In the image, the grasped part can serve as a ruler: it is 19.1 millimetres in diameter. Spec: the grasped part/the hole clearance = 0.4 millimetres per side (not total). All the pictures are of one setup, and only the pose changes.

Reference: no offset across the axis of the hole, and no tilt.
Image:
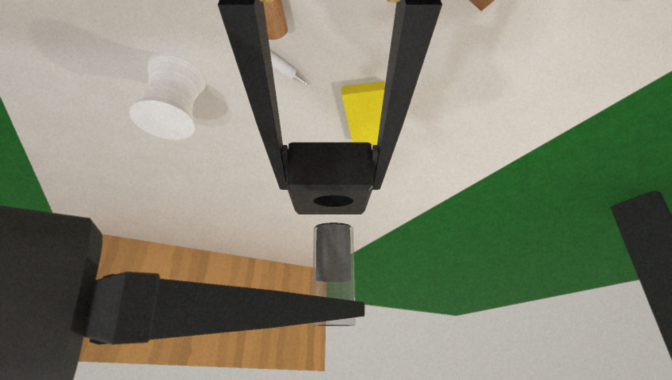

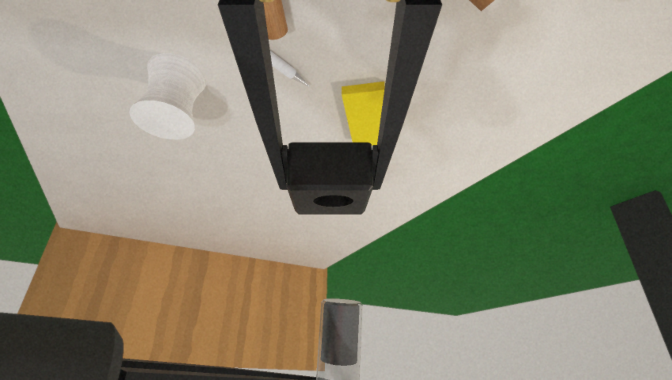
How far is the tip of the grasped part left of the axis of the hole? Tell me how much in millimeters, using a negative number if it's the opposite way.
-4

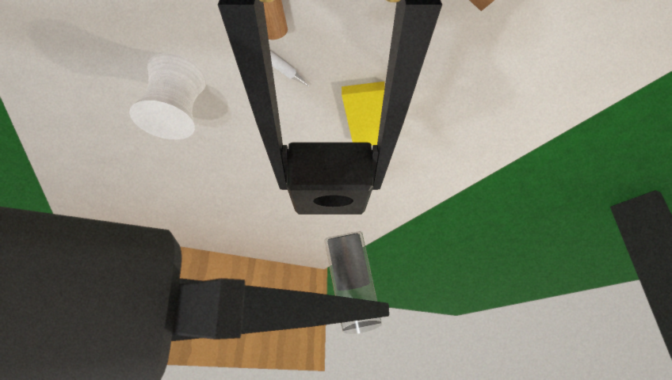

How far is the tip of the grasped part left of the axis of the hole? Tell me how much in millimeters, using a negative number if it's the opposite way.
-5

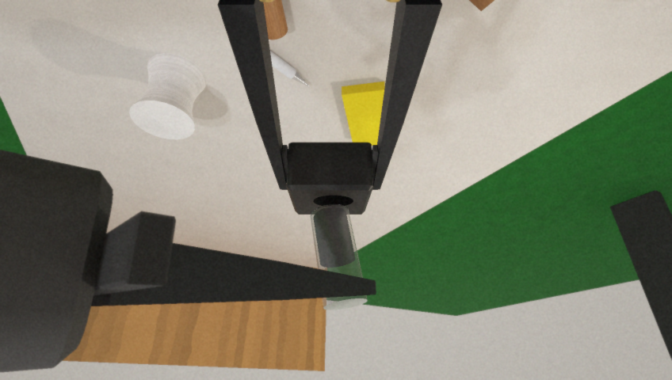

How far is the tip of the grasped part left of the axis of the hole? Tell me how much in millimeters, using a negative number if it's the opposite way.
2

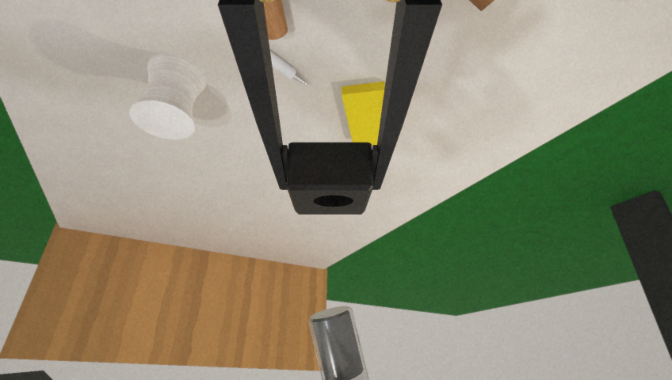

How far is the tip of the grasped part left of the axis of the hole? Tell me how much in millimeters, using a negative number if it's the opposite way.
2

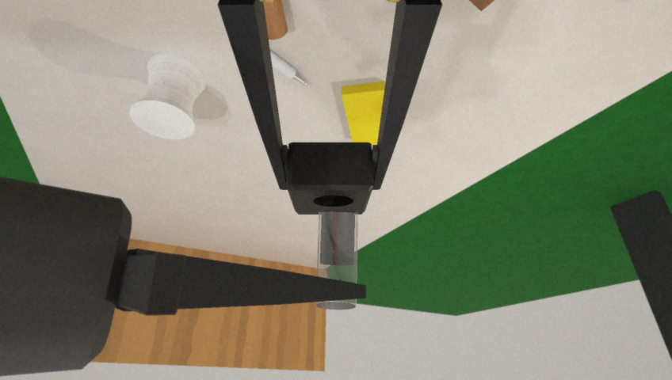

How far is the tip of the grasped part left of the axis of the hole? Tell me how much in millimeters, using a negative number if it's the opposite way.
-2

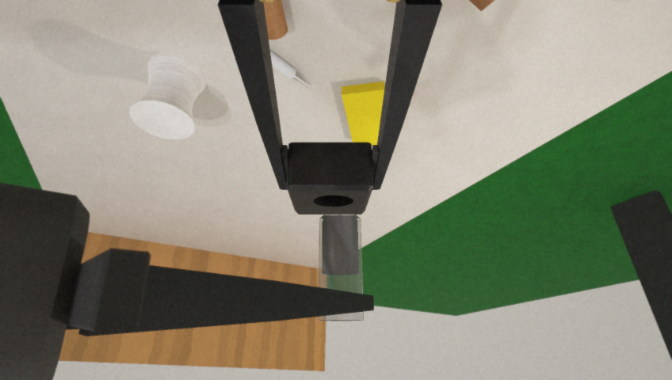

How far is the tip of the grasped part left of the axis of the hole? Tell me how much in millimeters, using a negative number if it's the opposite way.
-3

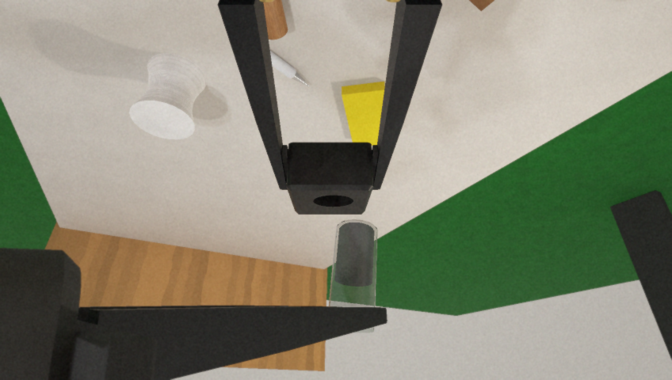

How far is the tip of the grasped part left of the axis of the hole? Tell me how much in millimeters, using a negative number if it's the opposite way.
-11
